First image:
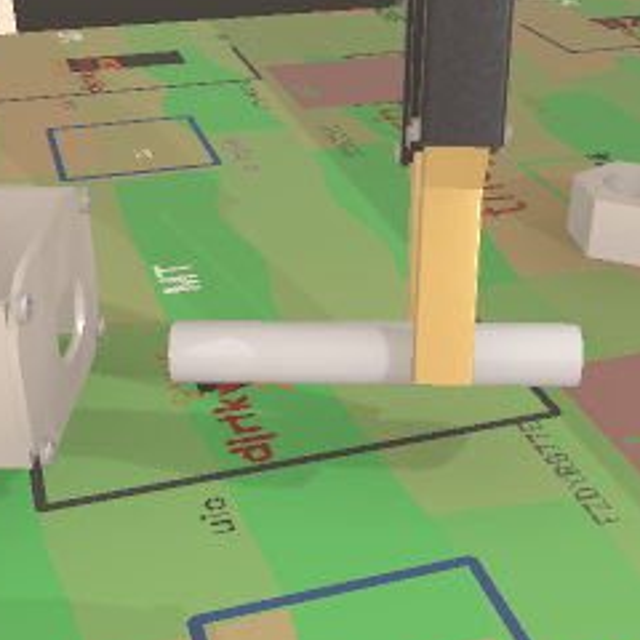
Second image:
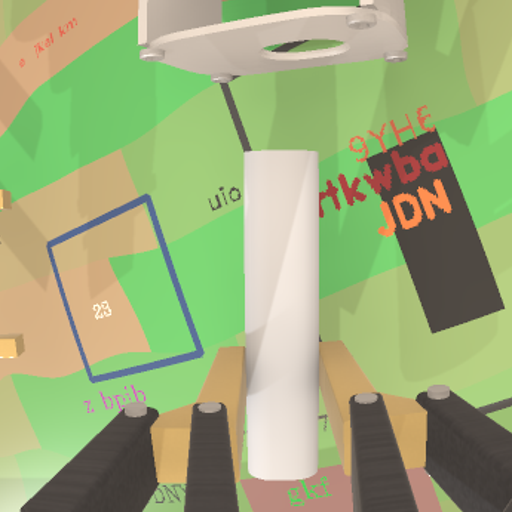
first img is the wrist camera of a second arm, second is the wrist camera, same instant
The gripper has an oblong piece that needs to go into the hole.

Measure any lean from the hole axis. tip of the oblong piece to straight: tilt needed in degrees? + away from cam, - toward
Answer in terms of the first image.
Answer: -2°
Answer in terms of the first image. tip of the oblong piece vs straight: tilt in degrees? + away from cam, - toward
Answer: +2°
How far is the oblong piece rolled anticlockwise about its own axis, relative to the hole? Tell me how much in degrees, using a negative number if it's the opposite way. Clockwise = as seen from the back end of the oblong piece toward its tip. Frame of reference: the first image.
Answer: -25
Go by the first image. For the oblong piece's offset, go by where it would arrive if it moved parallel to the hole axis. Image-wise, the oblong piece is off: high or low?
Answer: Low
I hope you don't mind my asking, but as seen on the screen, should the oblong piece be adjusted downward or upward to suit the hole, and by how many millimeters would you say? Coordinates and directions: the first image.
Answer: Upward, 7.1 mm
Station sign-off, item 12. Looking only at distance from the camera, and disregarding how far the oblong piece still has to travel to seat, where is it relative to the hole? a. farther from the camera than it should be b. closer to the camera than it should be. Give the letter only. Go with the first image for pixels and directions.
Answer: b
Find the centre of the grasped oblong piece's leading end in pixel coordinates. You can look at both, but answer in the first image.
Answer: (177, 350)
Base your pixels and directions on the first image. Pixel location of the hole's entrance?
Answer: (71, 318)
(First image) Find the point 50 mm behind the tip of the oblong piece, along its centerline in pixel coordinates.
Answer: (385, 352)
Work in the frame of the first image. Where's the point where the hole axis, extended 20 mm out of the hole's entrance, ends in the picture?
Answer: (152, 320)
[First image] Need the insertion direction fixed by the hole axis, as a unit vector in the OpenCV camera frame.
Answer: [-1.00, -0.03, 0.02]
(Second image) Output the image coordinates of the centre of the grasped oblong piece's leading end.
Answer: (281, 152)
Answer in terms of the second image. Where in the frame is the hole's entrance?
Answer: (303, 50)
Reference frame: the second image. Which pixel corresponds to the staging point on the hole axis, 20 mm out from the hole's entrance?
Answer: (306, 122)
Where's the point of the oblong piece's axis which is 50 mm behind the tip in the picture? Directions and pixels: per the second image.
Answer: (282, 330)
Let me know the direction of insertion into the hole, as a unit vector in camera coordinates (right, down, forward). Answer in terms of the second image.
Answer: [-0.03, -1.00, 0.06]
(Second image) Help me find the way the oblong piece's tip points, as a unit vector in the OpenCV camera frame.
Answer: [-0.01, -1.00, 0.08]
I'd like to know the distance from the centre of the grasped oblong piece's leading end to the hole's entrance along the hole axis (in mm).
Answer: 27.4 mm
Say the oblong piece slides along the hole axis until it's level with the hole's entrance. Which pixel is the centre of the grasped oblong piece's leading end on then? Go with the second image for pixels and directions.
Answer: (277, 56)
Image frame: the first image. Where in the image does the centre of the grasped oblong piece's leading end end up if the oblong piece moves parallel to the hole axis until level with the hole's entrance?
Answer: (63, 348)
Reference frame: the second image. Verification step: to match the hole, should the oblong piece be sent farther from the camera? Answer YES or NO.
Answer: NO
